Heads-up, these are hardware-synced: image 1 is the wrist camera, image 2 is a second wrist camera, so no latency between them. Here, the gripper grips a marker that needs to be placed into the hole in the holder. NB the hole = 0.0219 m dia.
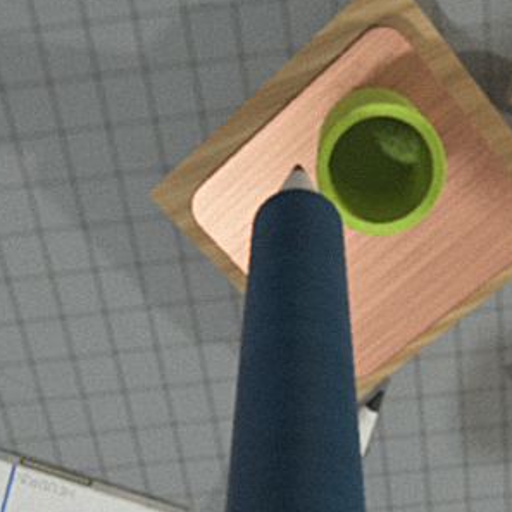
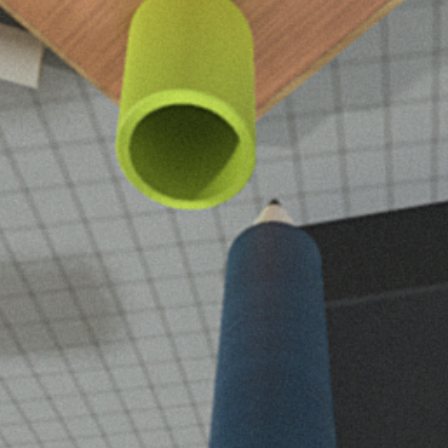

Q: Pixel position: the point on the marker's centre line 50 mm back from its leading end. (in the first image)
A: (297, 312)
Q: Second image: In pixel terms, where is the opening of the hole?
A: (186, 154)
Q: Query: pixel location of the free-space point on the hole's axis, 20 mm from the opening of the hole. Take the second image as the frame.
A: (183, 223)
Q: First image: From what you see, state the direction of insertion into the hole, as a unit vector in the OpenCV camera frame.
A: [-0.01, -0.41, 0.91]
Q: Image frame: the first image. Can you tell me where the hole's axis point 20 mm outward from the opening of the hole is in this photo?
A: (386, 189)
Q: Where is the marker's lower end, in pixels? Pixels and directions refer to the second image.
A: (274, 202)
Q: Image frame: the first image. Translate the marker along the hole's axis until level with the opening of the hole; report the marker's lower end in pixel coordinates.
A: (300, 158)
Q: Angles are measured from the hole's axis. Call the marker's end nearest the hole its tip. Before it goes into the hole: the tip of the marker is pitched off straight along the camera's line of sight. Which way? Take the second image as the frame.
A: Away from the lens
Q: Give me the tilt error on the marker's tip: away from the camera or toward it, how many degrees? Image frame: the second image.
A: Away from the camera, 15°
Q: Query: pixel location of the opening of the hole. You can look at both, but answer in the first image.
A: (380, 171)
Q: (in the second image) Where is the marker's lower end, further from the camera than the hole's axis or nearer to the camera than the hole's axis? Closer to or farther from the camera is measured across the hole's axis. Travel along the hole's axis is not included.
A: Further
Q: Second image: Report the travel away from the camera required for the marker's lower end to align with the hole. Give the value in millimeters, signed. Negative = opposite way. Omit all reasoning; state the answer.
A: -1.6
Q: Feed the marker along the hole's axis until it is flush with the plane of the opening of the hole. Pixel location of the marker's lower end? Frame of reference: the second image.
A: (272, 164)
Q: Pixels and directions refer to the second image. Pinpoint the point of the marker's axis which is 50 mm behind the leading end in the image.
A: (273, 346)
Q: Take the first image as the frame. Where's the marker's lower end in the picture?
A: (298, 167)
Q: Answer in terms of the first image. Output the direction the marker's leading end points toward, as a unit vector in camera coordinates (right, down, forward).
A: [-0.03, -0.63, 0.77]
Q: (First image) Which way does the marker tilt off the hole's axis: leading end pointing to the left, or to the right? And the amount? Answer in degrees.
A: Left, 1 degree
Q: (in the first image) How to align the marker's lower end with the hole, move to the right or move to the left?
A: Right
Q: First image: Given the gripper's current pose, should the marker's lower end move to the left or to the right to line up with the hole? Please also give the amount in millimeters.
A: Right, 16.5 mm
